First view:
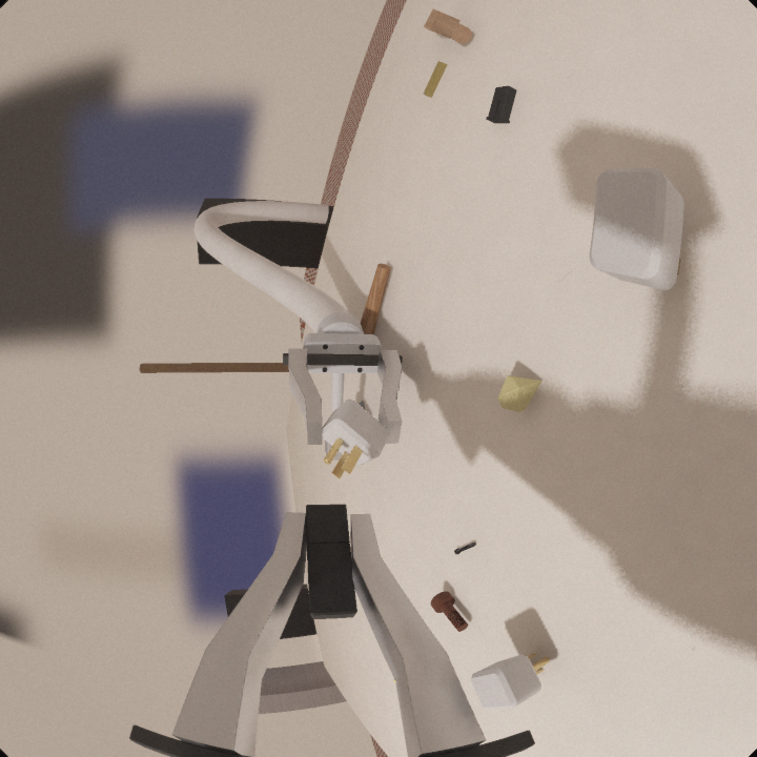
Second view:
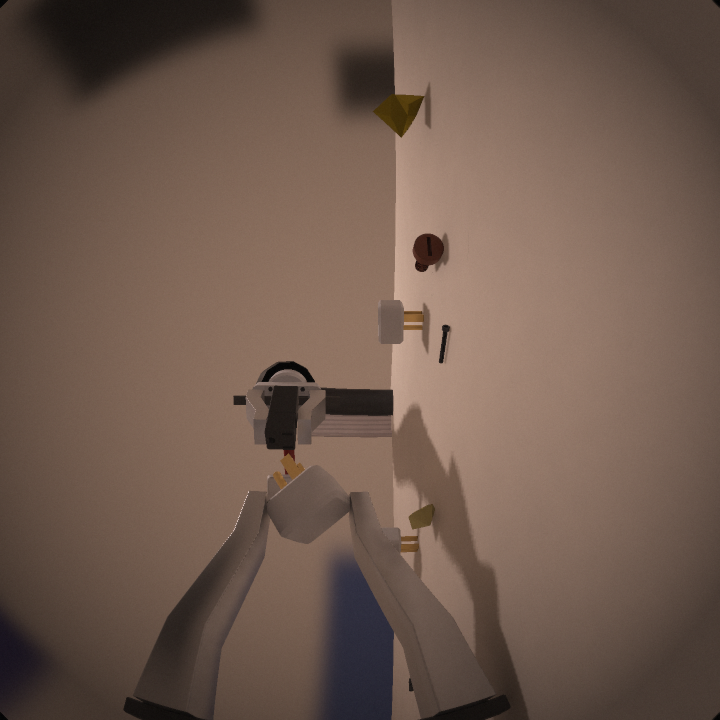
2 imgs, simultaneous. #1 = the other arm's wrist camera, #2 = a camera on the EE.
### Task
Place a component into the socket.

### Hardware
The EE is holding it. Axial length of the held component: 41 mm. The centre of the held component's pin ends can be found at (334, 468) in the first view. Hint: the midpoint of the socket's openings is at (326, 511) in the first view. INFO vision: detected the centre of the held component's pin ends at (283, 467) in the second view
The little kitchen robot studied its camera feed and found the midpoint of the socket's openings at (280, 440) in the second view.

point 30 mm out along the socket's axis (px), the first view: (323, 463)
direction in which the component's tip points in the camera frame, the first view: [-0.37, 0.59, -0.71]
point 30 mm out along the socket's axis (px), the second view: (276, 474)
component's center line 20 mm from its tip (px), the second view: (300, 492)
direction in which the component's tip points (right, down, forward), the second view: [-0.58, -0.45, 0.68]
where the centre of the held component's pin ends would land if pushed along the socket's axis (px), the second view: (287, 427)
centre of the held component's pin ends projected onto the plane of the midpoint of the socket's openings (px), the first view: (337, 521)
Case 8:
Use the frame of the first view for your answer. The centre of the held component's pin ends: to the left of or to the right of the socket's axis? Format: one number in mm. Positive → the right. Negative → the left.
6
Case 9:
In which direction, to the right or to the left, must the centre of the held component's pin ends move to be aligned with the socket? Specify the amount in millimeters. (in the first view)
6 mm left
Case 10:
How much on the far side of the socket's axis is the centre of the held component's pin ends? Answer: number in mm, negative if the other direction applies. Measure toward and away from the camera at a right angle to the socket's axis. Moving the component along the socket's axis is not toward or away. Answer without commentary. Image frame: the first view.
13
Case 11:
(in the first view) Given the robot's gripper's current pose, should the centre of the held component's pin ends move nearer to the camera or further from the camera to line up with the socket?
nearer
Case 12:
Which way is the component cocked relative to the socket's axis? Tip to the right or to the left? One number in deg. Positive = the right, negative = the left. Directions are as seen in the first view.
-30
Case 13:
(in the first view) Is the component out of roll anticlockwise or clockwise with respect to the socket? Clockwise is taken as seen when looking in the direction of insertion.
anticlockwise
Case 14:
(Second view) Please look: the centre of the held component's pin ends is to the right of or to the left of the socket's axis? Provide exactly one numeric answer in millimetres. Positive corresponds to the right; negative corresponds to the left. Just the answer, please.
4
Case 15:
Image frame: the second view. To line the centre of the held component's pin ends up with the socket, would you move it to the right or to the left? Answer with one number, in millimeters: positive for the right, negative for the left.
-4
